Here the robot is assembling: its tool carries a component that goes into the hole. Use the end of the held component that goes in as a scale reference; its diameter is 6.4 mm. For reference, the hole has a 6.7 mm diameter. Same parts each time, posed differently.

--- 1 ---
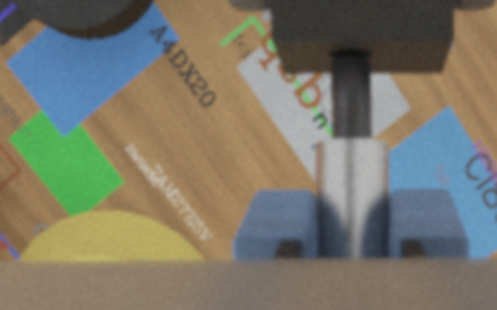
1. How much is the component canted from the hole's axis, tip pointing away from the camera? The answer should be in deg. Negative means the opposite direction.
0

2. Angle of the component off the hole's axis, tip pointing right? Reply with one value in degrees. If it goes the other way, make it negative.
0

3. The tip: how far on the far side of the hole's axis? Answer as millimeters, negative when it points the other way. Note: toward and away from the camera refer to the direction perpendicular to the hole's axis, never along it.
0.0
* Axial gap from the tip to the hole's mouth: 1.0 mm

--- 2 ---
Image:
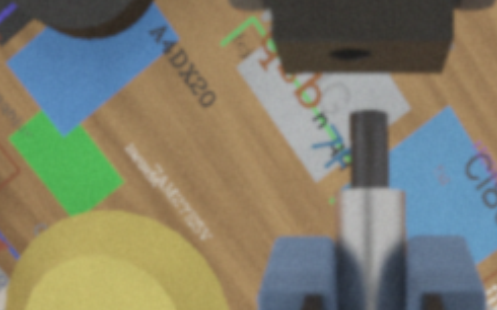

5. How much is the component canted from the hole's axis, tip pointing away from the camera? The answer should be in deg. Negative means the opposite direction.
0

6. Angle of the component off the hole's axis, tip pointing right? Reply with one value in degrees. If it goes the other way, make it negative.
0

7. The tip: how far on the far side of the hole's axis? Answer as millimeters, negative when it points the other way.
2.0
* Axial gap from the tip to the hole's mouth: 8.0 mm

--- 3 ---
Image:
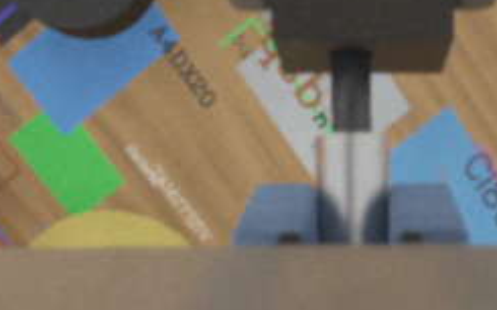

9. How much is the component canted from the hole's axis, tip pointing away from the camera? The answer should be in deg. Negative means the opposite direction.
0

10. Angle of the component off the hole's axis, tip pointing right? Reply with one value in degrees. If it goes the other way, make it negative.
0

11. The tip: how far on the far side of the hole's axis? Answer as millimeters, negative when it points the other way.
0.0
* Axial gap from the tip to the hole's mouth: 0.2 mm

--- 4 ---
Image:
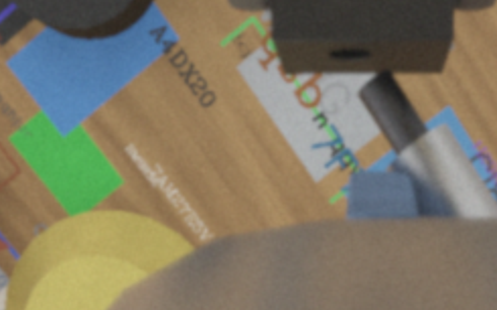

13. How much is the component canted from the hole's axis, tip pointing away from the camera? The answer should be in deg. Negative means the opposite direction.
4

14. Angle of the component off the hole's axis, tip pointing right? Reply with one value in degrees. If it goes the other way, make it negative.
-35

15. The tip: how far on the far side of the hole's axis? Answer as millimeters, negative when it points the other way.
2.2
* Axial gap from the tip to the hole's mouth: 3.4 mm
